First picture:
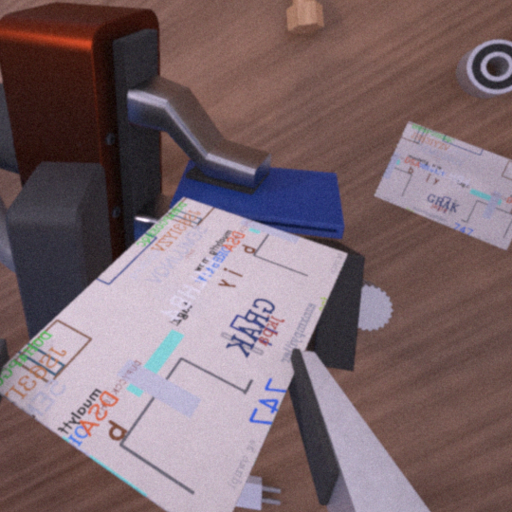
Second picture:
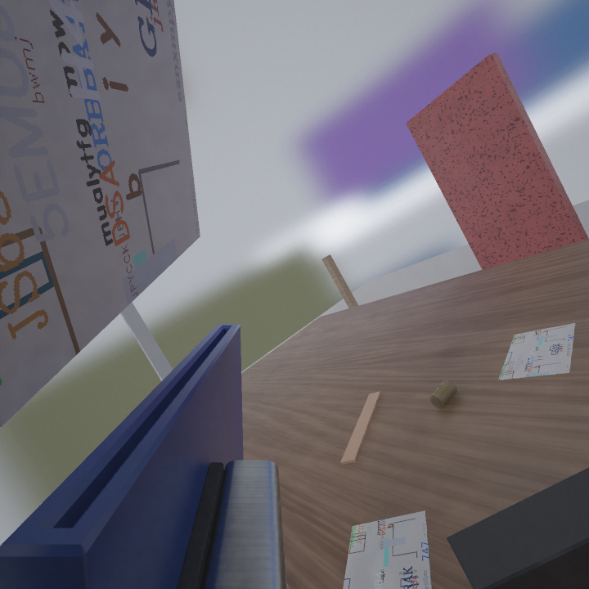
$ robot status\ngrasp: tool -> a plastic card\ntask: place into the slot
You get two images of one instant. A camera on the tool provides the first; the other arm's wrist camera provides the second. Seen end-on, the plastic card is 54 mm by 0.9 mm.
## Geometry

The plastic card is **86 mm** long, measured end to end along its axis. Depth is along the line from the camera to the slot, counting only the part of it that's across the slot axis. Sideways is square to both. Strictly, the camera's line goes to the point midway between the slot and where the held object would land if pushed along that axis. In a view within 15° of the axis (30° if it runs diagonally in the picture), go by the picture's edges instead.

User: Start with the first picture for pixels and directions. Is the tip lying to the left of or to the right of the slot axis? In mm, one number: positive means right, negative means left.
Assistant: 2.0
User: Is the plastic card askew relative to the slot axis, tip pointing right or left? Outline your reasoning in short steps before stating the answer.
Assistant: Tip at [258, 223]
50 mm back along its center line: [180, 327]
If it were straight, that would be at [244, 345]
The difference has a component of 66.6 px left
At about 4.34 px/mm, that's 66.6 / 4.34 = 15.3 mm
Its tail end leans asin(15.3 / 50) = 18° that way, so its tip points right
Answer: Right
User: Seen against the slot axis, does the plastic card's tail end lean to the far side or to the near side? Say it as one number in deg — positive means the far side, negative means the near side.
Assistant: 1
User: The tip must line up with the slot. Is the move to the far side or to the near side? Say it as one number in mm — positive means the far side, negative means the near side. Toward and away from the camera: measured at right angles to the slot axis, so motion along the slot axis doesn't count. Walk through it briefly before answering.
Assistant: The first picture: tip at [258, 223], slot at [252, 222]
The second picture: tip at [142, 290], slot at [189, 369]
Let g be the gap along the axis, d the offset away from the first picture's camera, and s the offset to the right in the first picture
s ≈ 2.0 mm
In the first picture it looks 0.2 mm out along the axis: 0.55 g + 0.83 d - 0.01 s = 0.2
In the second picture it looks 11.9 mm out along the axis: 0.94 g - 0.11 d + 0.32 s = 11.9
Solving: g = 11.1 mm, d = -7.1 mm
Answer: 7.1
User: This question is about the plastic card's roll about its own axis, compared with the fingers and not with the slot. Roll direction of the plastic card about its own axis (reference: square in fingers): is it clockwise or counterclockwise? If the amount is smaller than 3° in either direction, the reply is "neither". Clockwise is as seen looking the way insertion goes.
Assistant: neither
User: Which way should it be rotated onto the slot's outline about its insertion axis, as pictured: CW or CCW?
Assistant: CCW
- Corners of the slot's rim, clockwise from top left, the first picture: [177, 211], [333, 230], [333, 233], [177, 214]
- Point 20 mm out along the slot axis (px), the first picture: [247, 257]
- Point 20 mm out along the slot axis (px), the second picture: [183, 227]
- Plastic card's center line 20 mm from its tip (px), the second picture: [111, 139]
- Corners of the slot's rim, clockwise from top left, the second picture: [222, 327], [228, 327], [80, 508], [61, 508]
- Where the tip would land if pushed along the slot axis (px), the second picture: [146, 364]
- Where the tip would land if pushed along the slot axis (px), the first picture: [261, 205]
